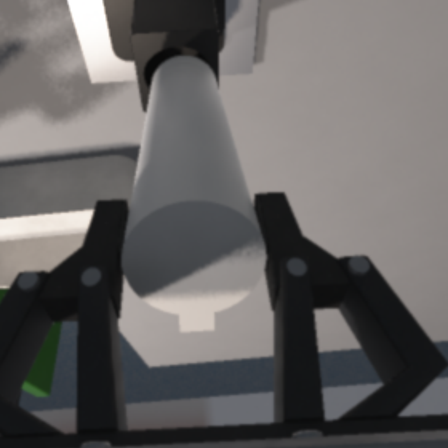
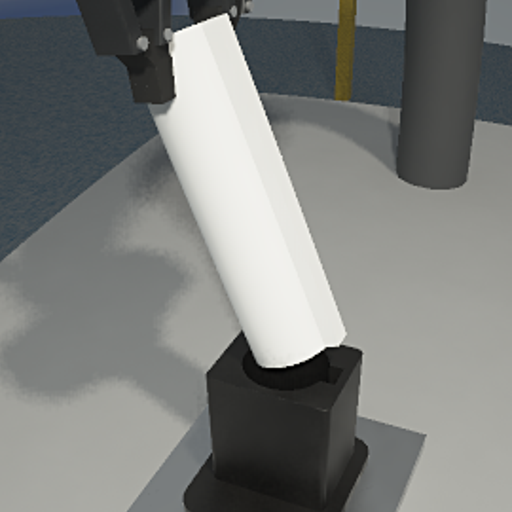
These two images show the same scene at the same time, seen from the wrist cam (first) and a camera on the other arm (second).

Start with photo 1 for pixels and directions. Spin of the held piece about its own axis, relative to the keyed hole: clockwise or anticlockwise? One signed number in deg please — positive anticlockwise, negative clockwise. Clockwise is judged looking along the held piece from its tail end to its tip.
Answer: -1
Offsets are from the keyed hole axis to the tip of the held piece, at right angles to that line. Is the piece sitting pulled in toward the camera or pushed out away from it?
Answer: Pushed out away from the camera, 2.5 mm.
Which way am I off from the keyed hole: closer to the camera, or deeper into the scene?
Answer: Deeper into the scene.
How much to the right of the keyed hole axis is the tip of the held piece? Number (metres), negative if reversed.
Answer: 0.0035
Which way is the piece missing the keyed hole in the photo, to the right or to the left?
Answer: It's missing it to the right.
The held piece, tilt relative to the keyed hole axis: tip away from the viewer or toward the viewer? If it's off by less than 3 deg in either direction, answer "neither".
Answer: Away
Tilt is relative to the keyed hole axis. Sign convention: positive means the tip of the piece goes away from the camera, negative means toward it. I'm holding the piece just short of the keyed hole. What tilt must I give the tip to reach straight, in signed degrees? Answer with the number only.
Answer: -23
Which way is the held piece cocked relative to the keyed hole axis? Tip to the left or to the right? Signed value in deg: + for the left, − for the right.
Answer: 0
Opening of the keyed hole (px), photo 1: (177, 75)
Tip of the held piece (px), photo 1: (184, 87)
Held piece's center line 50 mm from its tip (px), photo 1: (186, 121)
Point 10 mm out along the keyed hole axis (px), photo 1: (178, 86)
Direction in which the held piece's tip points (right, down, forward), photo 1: [-0.03, -0.40, 0.92]
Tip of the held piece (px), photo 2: (294, 345)
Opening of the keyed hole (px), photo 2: (285, 362)
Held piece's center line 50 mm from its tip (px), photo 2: (254, 244)
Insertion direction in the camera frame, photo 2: [-0.04, 0.76, 0.64]
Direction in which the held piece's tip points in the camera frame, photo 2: [0.32, 0.81, 0.49]
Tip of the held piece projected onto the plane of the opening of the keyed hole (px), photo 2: (294, 359)
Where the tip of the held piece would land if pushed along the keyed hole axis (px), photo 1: (183, 78)
